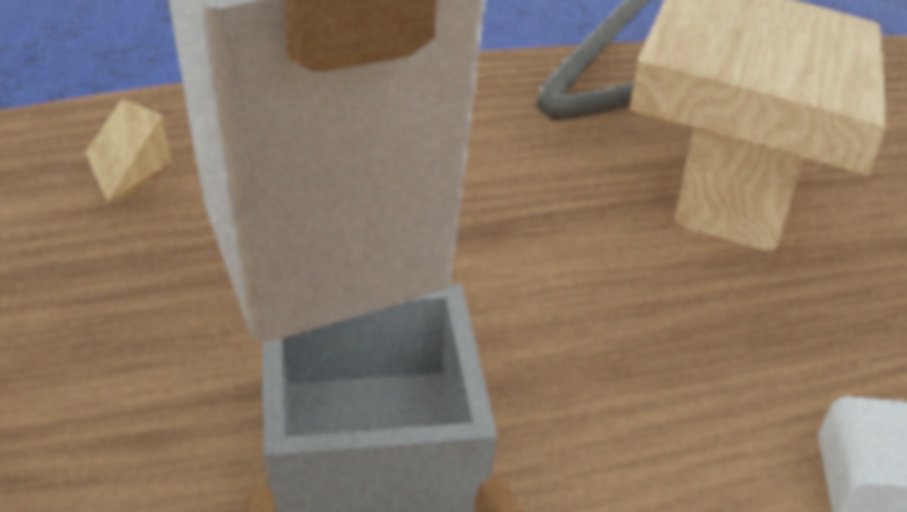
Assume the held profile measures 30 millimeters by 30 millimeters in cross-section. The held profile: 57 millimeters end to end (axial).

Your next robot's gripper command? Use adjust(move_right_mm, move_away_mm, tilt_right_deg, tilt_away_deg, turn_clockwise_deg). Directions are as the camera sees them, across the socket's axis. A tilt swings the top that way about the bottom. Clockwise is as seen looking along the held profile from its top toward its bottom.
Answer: adjust(6.9, 2.6, -1, 13, 15)
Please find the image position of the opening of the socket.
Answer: (371,362)
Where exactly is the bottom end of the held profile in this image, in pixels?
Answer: (323,237)
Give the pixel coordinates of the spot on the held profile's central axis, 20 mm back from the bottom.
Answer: (319,142)
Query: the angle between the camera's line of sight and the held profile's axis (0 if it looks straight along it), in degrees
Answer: 39
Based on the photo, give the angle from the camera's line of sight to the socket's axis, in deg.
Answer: 44
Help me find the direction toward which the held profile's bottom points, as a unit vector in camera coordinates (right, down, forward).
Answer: [-0.01, 0.55, 0.84]
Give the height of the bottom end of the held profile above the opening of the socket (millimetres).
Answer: 29.6
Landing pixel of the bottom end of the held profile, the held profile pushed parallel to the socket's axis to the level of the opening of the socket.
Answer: (330,375)
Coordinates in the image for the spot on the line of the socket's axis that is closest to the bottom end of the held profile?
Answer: (369,224)
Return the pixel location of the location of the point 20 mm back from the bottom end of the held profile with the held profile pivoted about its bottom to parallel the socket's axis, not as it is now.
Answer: (317,122)
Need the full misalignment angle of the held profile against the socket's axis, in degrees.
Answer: 13
